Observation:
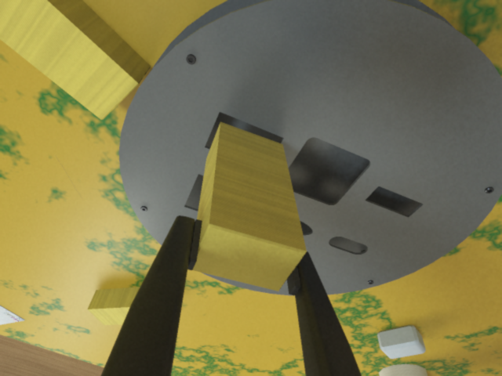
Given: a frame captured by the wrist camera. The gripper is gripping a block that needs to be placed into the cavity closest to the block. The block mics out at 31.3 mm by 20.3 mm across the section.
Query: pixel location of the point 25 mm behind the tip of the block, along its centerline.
[245, 179]
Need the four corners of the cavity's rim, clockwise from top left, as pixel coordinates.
[219, 111], [284, 138], [264, 170], [204, 147]
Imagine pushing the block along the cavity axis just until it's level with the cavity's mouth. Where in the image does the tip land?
[245, 143]
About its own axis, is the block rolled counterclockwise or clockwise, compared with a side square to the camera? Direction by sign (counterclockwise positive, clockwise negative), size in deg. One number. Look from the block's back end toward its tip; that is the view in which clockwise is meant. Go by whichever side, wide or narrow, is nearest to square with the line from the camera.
-23
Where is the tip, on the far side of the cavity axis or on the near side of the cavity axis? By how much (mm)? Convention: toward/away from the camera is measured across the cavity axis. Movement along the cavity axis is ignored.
0 mm
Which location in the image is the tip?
[244, 150]
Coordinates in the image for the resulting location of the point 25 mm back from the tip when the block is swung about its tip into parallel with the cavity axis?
[239, 185]
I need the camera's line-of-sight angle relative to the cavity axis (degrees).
35
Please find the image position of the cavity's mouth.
[243, 142]
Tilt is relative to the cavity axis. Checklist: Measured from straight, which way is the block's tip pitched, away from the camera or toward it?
The tip is pitched 8° away from the camera.
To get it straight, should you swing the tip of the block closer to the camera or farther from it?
closer
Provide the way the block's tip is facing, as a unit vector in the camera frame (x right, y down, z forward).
[-0.03, -0.58, 0.82]
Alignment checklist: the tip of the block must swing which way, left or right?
right
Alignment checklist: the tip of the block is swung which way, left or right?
left
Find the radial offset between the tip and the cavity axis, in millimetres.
1
